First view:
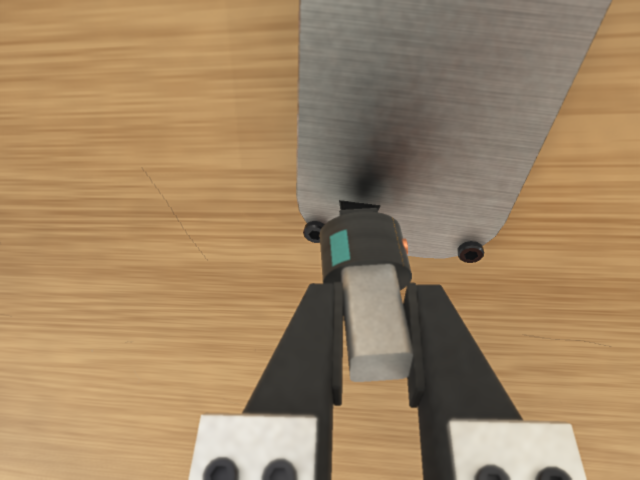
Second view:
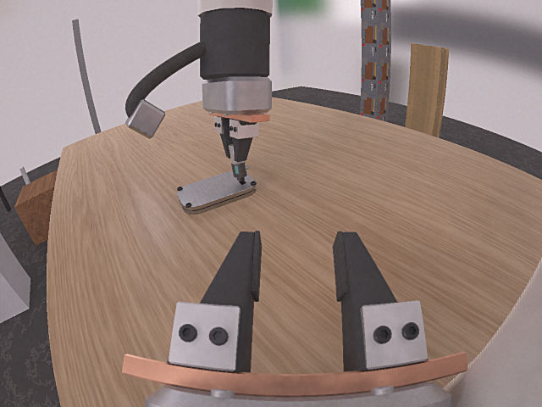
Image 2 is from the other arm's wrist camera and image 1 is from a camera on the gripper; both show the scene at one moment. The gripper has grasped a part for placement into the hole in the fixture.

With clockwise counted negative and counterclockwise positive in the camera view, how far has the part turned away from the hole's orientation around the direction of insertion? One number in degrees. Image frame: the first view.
+5°

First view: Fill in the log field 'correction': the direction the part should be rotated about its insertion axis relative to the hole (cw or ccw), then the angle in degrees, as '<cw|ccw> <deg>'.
cw 5

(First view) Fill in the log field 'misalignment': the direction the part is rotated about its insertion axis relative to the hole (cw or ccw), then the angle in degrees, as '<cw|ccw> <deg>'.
ccw 5

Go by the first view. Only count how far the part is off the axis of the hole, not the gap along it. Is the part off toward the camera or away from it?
toward

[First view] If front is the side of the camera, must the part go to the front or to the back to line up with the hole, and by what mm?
To the back, 1.5 mm.

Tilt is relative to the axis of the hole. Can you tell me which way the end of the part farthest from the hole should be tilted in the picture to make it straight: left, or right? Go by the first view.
Left
